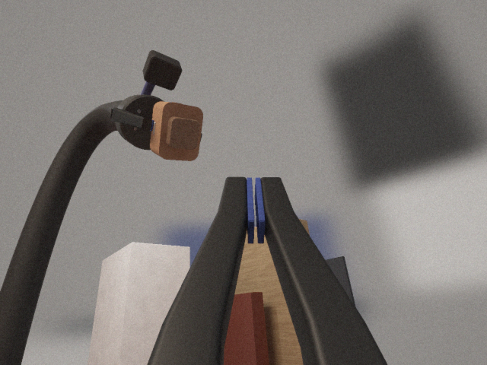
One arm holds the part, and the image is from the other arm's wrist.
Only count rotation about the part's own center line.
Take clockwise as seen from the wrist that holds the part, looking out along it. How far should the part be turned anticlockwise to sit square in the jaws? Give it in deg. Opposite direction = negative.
7

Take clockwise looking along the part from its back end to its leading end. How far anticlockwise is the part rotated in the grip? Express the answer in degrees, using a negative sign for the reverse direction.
-7

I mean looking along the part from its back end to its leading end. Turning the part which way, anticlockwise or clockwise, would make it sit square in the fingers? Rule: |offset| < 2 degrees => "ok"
Anticlockwise

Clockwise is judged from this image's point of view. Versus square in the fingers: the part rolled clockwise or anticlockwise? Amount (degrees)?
7 degrees anticlockwise
